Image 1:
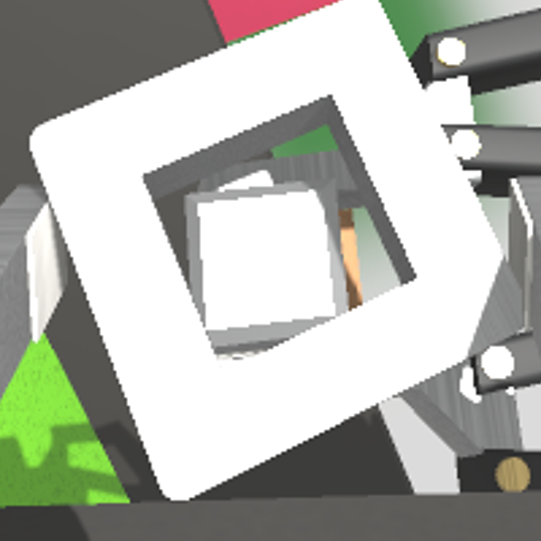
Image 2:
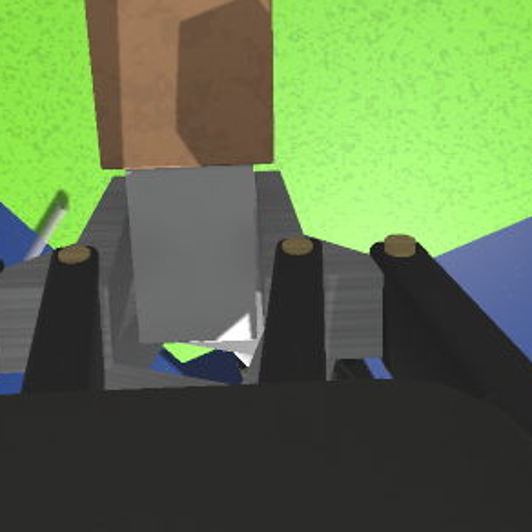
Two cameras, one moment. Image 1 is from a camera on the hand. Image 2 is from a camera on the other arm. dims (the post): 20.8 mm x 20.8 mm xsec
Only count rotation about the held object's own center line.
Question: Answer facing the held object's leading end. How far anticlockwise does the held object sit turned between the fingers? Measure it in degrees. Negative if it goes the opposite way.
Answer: -24
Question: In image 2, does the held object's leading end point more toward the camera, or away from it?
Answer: toward
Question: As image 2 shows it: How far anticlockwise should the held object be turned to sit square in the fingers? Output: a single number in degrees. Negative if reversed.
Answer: 24
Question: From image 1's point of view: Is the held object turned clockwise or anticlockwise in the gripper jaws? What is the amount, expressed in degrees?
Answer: 24 degrees anticlockwise
